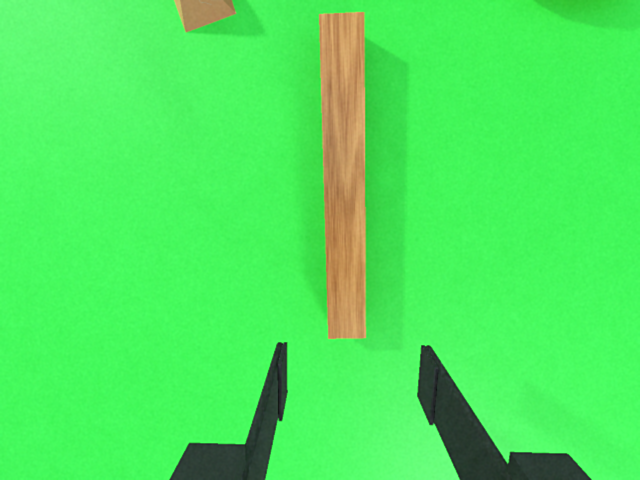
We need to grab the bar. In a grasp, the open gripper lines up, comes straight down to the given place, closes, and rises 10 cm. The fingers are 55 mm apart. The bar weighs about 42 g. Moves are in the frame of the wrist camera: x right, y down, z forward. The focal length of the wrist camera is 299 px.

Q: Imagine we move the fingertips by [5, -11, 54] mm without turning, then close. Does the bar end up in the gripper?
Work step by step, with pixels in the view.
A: Open fingertips: [305, 311] and [396, 313]
Their height above the table: 6 mm
Way in: clear.
The fingers overlap it by 14 mm from their tips.
Width at the pads: 21 mm
Once gripped, the pads press on it head-on.
Weight: about 42 g
Center of mass: [343, 190], 73 mm horizontally from the middle of where it's gripped
The pads can hold that.
Answer: Yes.
